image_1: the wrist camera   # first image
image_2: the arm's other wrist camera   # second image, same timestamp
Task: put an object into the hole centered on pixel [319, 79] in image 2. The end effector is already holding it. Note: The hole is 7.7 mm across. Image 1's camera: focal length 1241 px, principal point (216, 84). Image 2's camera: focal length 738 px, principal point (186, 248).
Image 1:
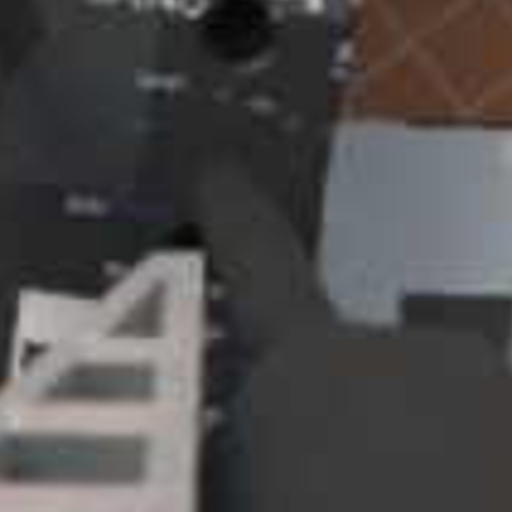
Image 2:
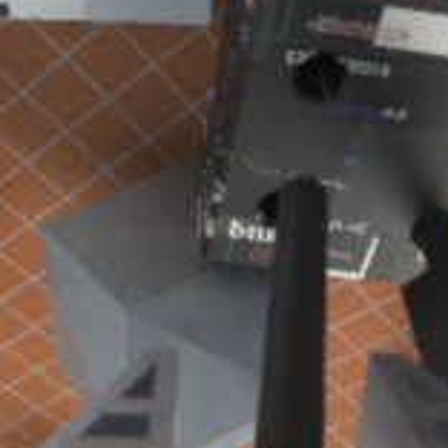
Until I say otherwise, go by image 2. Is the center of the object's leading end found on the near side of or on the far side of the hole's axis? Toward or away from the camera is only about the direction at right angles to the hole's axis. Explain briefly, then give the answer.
Image 2: leading end at (303, 193), hole at (319, 79)
Image 1: leading end at (228, 199), hole at (201, 258)
Let g be the gap along the axis, d the offset away from image 2's camera, and s the offset to the right in image 2
s ≈ -5.9 mm
In image 2 it looks 15.2 mm out along the axis: 0.48 g + 0.88 d + 0.05 s = 15.2
In image 1 it looks -5.8 mm out along the axis: 0.35 g - 0.88 d + 0.31 s = -5.8
Solving: g = 13.9 mm, d = 10.0 mm
=> Far side

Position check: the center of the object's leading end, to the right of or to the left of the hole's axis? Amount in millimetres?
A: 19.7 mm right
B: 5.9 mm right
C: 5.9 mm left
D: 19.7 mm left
C
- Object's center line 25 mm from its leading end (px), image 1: (274, 295)
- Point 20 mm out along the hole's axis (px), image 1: (196, 334)
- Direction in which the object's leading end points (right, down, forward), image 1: [-0.13, -0.20, 0.97]
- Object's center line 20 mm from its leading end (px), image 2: (298, 285)
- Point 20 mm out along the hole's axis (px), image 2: (338, 150)
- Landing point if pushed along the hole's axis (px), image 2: (294, 142)
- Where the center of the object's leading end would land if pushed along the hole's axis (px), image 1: (227, 159)

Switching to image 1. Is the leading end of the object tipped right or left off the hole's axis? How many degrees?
8° left

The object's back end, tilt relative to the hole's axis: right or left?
Right

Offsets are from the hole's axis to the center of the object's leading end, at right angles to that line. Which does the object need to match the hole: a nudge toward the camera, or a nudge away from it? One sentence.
It needs a nudge away from the camera.
